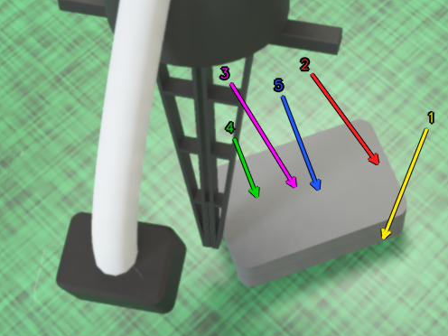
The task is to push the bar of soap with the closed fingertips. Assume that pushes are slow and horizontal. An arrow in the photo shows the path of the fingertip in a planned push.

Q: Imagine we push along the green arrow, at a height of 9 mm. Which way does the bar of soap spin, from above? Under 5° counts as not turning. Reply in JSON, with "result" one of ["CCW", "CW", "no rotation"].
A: {"result": "CCW"}
